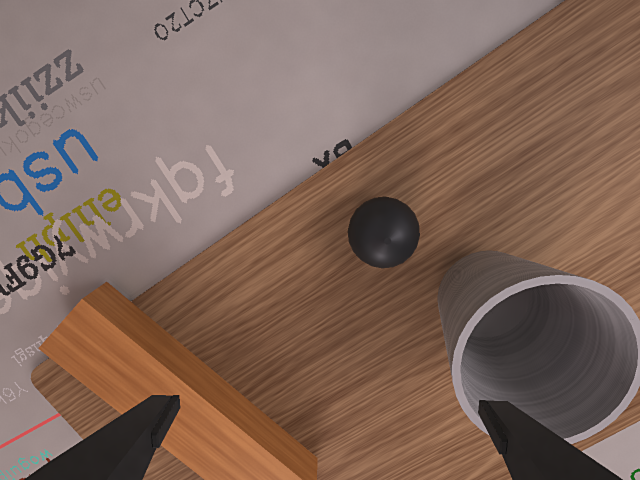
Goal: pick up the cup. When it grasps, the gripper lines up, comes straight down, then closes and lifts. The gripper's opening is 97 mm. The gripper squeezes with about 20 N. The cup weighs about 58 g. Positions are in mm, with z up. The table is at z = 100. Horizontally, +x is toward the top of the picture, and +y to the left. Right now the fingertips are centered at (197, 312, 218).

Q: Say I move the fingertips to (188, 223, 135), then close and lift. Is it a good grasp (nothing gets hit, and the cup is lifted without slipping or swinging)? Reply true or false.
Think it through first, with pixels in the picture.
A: Open fingertips: (409, 323) and (605, 325)
Their height above the table: 35 mm
Way in: clear.
The fingers overlap it by 44 mm from their tips.
Width at the pads: 73 mm
Once gripped, the pads press on it head-on.
Weight: about 58 g
Center of mass: (509, 323), 2 mm horizontally from the middle of where it's gripped
The pads can hold that.
Answer: true

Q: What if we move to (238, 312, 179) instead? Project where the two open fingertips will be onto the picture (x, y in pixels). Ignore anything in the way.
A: (204, 248) and (455, 251)

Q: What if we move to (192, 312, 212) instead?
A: (186, 401) and (471, 406)

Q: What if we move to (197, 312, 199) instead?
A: (196, 370) and (461, 374)

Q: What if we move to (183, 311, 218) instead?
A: (185, 436) and (477, 441)
